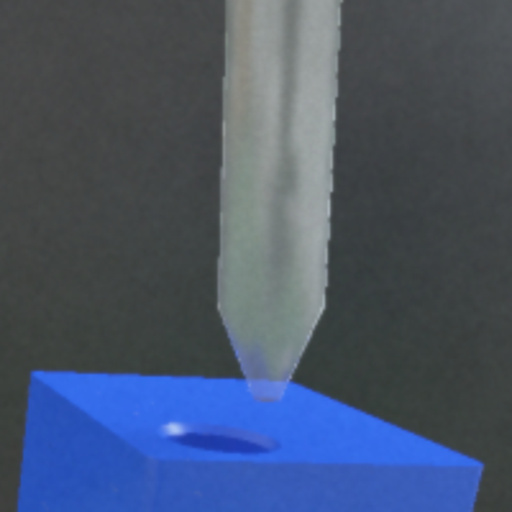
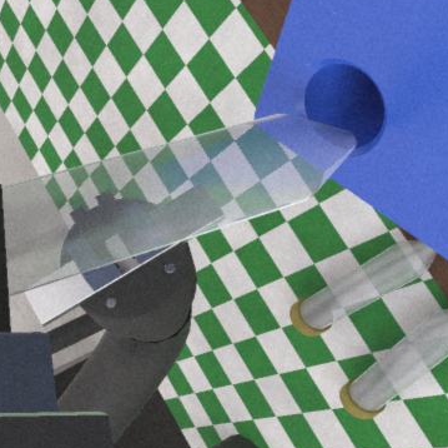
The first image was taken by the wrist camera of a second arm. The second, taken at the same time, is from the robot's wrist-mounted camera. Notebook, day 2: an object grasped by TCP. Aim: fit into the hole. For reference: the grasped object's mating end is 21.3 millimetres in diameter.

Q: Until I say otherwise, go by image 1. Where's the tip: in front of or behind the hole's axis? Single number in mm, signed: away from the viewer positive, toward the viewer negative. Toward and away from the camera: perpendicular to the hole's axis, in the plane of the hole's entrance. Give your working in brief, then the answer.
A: Image 1: tip at (266, 399), hole at (218, 437)
Image 2: tip at (346, 141), hole at (337, 109)
Let g be the gap along the axis, d the offset away from image 1's camera, and s the offset to the right in image 1
s ≈ 8.7 mm
In image 1 it looks 9.2 mm out along the axis: 0.98 g + 0.21 d = 9.2
In image 2 it looks 1.3 mm out along the axis: 0.66 g - 0.74 d - 0.12 s = 1.3
Solving: g = 8.5 mm, d = 4.4 mm
Answer: 4.4

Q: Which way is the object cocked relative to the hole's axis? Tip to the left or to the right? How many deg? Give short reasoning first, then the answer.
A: Tip at (266, 399)
50 mm back along its center line: (277, 147)
If it were straight, that would be at (309, 148)
The difference has a component of 31.9 px to the left
At about 5.21 px/mm, that's 31.9 / 5.21 = 6.1 mm
Its tail end leans asin(6.1 / 50) = 7° that way, so its tip points to the right
Answer: 7° right

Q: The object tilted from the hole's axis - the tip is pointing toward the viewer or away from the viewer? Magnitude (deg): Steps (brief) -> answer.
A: If it were straight, the object would be seen about 80° from end-on
It's seen about 81° from end-on
Its tail end leans 81 - 80 = 1° away from the viewer, so its tip points toward the viewer
Answer: 1° toward

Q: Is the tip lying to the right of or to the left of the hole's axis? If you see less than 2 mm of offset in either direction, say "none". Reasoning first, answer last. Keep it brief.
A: Tip at (266, 399), hole at (218, 437)
Gap along the axis ≈ 8.5 mm
Pushed straight in, it lands at (260, 439)
Its miss has a component of 41.9 px to the right
Scale that way ≈ 4.82 px/mm
Offset = 41.9 / 4.82 = 8.7 mm
Answer: right
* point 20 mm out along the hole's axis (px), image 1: (232, 342)
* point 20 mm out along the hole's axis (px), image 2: (280, 135)
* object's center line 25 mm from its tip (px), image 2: (266, 164)
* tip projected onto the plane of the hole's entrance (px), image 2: (370, 129)

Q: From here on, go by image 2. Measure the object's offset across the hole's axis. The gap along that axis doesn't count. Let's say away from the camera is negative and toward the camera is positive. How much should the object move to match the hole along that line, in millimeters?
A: -5.6 mm

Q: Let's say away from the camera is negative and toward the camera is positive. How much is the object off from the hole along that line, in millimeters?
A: +5.6 mm
